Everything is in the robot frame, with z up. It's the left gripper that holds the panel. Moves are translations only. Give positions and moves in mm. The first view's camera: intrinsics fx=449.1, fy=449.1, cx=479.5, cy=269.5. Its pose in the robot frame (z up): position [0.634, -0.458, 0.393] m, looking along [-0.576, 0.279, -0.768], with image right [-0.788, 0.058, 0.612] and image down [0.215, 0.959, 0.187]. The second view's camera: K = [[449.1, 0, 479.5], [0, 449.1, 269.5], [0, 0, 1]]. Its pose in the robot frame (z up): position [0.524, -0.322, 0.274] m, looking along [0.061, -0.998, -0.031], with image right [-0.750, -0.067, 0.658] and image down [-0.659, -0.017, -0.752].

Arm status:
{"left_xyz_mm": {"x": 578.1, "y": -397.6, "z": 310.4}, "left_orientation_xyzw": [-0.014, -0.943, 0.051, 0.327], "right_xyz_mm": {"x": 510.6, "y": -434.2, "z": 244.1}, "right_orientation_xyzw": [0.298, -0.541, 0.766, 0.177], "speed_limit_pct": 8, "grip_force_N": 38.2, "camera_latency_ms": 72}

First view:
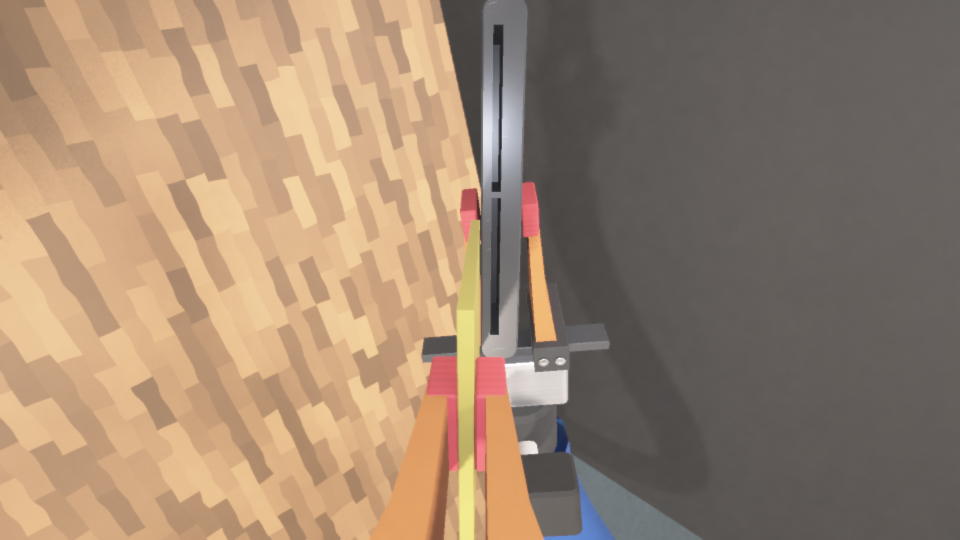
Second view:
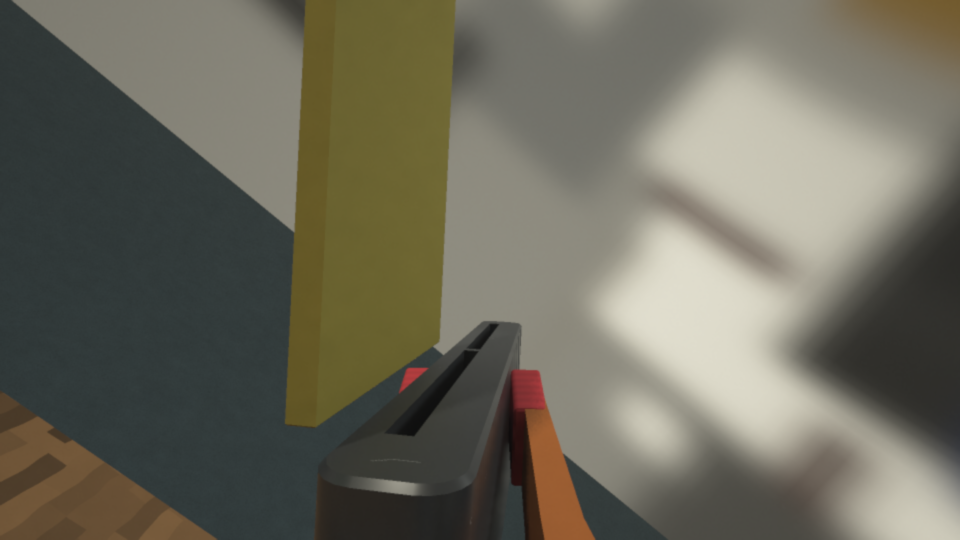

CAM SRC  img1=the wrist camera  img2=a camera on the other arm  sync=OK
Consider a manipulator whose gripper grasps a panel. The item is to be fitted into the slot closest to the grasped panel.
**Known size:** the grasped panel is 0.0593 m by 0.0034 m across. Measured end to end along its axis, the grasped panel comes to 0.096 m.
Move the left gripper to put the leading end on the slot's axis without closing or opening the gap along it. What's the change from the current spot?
{"x": -6.8, "y": -7.7, "z": 5.5}

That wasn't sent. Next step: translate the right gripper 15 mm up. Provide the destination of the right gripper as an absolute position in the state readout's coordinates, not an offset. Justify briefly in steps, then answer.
Now at {"x": 510.6, "y": -434.2, "z": 244.1}
Move by {"x": 0.0, "y": 0.0, "z": 15.0}
x: 510.6 + 0.0 = 510.6
y: -434.2 + 0.0 = -434.2
z: 244.1 + 15.0 = 259.1
Answer: {"x": 510.6, "y": -434.2, "z": 259.1}
